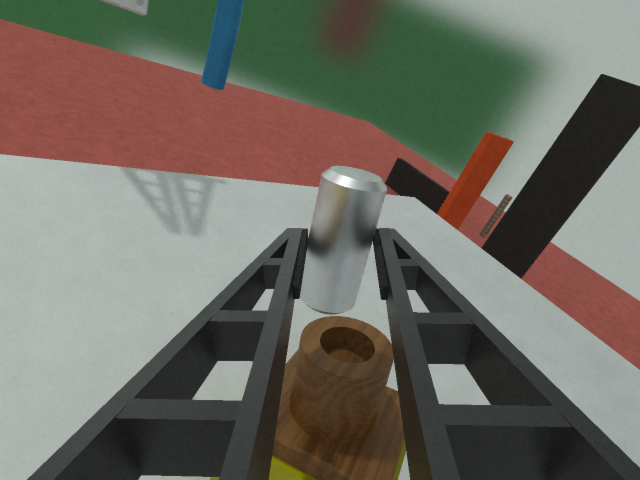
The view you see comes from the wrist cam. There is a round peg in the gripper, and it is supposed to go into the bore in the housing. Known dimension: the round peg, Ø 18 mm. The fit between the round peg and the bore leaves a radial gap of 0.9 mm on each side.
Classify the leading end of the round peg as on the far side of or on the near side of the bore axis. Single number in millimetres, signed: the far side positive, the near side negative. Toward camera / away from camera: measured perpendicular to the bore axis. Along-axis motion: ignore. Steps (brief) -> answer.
Tip at (325, 301), bore at (347, 343)
Gap along the axis ≈ 22.6 mm
Pushed straight in, it lands at (313, 359)
Its miss has a component of 23.2 px to the near side
Scale that way ≈ 1.88 px/mm
Offset = 23.2 / 1.88 = 12.3 mm
Answer: -12.3
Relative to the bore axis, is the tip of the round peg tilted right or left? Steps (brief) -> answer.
Tip at (325, 301)
30 mm back along its center line: (347, 209)
If it were straight, that would be at (343, 208)
The difference has a component of 4.5 px right
At about 3.62 px/mm, that's 4.5 / 3.62 = 1.2 mm
Its tail end leans asin(1.2 / 30) = 2° that way, so its tip points left
Answer: Left
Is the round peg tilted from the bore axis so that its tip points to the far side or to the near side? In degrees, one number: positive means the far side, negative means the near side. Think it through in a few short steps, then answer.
If it were straight, the round peg would be seen about 59° from end-on
It's seen about 59° from end-on
Its tail end leans 59 - 59 = 0°
Answer: 0
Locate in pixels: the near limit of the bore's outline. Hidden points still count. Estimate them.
(344, 362)
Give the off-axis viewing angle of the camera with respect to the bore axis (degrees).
53
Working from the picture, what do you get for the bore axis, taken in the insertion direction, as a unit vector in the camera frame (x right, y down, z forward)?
[-0.17, 0.91, 0.38]
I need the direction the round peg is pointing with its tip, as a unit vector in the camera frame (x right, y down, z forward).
[-0.21, 0.90, 0.38]
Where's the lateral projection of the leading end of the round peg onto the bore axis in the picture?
(360, 288)
